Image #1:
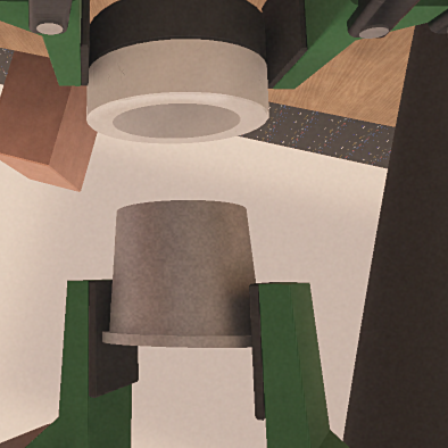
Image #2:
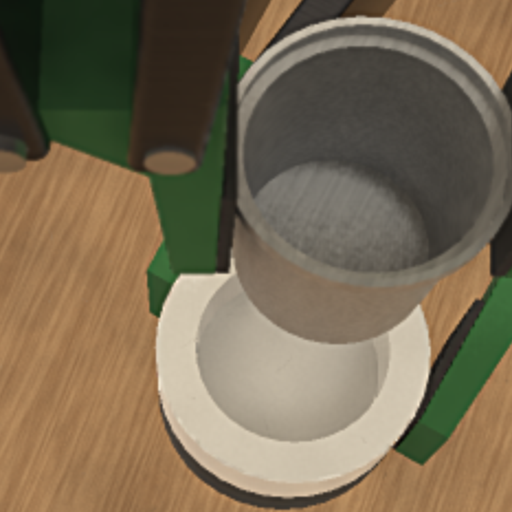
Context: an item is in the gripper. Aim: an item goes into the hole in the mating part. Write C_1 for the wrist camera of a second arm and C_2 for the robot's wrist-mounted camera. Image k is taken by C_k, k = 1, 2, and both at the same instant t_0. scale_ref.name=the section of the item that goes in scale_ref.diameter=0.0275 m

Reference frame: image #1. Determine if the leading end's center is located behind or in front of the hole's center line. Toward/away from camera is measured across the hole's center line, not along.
in front

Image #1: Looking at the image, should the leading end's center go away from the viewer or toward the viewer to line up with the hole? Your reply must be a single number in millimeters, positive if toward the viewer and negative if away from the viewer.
-8

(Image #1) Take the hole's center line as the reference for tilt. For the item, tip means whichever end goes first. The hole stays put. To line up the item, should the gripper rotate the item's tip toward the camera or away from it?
Rotate the tip 2° toward the camera.
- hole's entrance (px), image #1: (175, 122)
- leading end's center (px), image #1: (180, 211)
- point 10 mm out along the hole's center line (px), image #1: (176, 164)
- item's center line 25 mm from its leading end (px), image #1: (184, 332)
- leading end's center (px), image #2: (333, 248)
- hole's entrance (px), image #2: (292, 347)
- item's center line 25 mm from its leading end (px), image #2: (367, 156)
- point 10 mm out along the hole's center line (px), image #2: (299, 326)
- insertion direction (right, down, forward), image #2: [0.03, 0.23, 0.97]
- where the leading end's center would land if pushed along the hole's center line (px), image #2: (314, 305)
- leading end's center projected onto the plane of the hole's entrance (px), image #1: (178, 113)

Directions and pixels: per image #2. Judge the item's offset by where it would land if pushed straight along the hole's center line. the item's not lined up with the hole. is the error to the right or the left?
to the right
